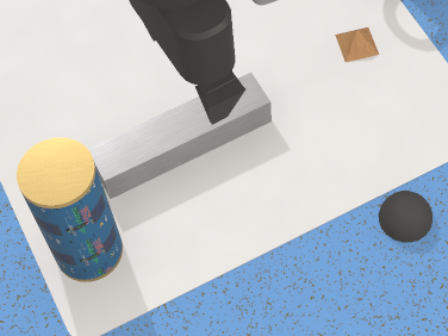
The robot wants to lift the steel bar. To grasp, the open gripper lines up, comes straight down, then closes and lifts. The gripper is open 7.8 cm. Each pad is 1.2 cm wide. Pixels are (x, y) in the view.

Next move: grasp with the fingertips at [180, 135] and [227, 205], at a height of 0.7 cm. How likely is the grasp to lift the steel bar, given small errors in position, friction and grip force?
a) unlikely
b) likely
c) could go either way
a
